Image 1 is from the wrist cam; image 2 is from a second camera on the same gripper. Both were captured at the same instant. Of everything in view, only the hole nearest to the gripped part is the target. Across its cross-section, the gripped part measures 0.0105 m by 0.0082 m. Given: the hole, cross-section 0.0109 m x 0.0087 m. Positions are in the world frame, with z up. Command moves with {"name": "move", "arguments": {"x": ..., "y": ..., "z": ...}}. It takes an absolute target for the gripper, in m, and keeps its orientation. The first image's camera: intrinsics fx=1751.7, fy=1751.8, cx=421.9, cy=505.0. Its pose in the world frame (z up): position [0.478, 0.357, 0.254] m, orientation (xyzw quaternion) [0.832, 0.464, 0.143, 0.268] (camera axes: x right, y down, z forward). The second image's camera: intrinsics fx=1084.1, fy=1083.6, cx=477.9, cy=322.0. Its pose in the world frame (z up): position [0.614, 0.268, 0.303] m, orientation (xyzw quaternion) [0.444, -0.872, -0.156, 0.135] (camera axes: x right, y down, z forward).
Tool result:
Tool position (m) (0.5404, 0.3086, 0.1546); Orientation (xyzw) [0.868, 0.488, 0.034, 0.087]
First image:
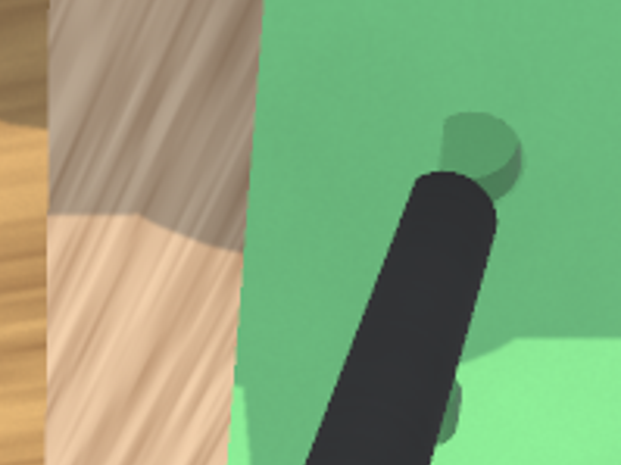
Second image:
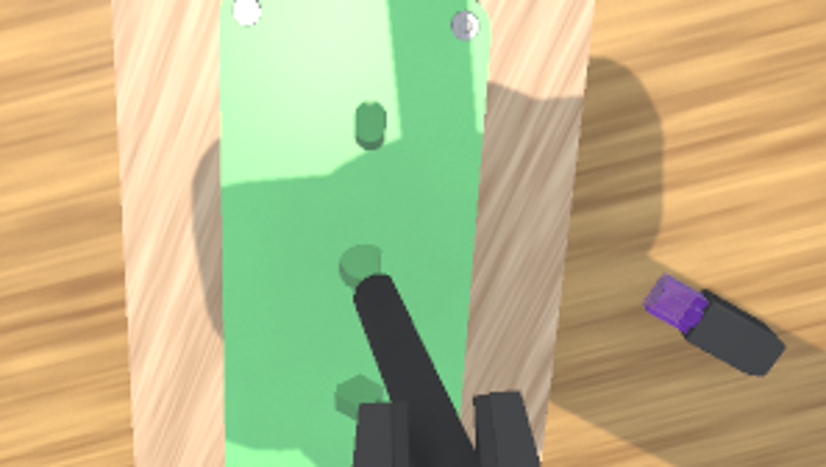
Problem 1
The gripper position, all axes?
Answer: (0.5404, 0.3086, 0.1546)

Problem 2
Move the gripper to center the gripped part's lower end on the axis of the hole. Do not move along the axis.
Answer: {"name": "move", "arguments": {"x": 0.5426, "y": 0.3106, "z": 0.1546}}
